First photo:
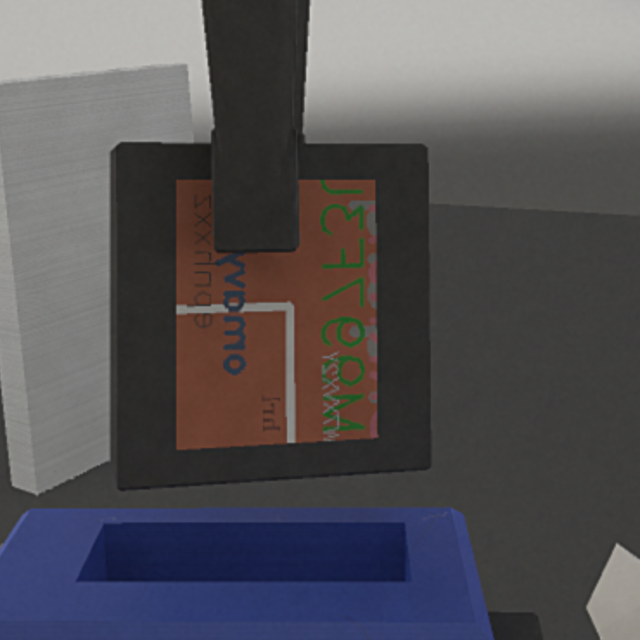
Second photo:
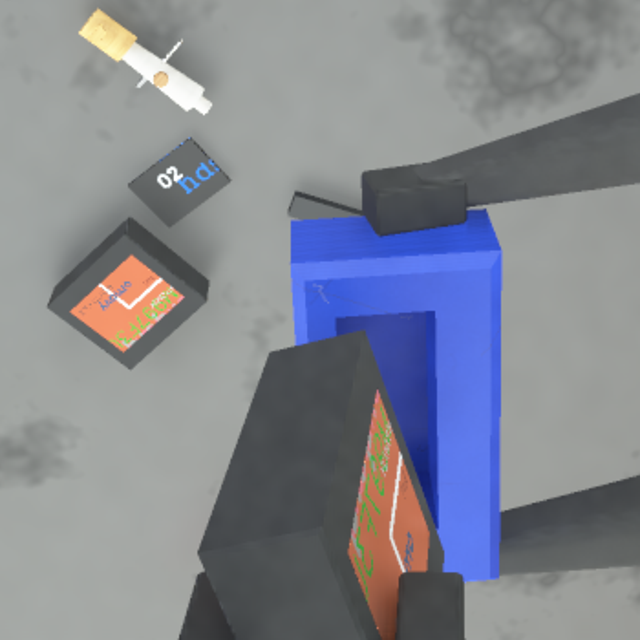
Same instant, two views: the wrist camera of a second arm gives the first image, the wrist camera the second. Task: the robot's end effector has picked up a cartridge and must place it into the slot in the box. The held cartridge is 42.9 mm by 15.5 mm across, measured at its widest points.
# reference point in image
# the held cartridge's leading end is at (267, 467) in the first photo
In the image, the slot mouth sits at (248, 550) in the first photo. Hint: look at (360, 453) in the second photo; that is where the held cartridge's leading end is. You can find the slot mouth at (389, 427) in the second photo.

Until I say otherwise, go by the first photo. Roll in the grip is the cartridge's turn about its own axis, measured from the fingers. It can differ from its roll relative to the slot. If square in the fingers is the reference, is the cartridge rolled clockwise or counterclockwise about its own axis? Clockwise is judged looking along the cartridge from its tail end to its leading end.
counterclockwise
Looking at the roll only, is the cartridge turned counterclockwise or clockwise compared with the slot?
counterclockwise
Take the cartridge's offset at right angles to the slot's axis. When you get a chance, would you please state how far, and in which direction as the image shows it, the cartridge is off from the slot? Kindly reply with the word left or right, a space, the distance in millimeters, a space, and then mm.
right 3.1 mm
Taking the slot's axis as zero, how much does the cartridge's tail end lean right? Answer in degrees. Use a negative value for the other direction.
1
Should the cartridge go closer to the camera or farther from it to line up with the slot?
Closer
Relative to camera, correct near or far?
Near
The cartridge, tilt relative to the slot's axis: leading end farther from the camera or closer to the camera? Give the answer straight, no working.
closer
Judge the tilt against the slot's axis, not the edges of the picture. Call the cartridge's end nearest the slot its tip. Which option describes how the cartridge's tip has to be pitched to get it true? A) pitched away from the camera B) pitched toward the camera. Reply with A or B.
A
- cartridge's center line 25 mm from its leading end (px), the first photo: (267, 288)
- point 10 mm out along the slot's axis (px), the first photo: (246, 481)
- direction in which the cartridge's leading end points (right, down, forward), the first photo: [0.01, 1.00, -0.03]
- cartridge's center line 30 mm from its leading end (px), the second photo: (334, 591)
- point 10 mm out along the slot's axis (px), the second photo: (394, 465)
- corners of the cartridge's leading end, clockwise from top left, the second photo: (274, 352), (362, 331), (440, 548), (357, 564)
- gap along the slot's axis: 9.7 mm
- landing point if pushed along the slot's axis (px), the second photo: (357, 417)
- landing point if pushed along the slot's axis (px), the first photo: (269, 531)
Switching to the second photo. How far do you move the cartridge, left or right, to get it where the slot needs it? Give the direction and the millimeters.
5.2 mm right
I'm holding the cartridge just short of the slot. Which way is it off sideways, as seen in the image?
Left.
